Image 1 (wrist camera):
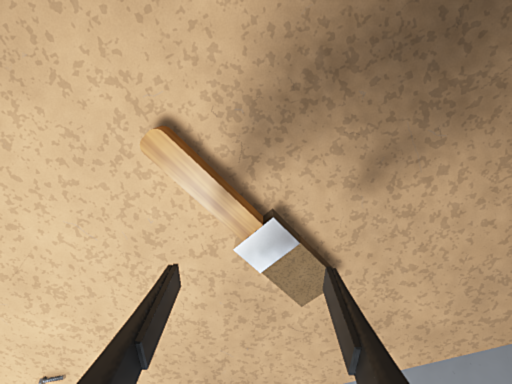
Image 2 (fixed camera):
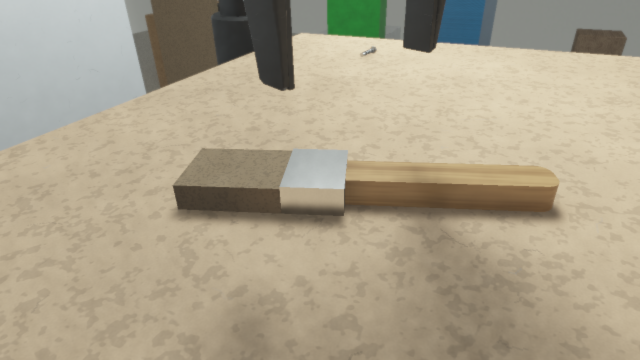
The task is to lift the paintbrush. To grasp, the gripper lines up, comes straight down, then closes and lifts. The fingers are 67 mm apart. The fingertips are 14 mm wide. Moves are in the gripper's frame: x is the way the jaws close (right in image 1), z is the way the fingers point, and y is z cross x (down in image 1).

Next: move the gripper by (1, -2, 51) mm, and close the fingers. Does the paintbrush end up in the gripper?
Yes.

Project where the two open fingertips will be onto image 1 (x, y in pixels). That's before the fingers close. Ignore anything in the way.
(204, 218) and (307, 220)

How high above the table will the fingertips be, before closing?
7 mm
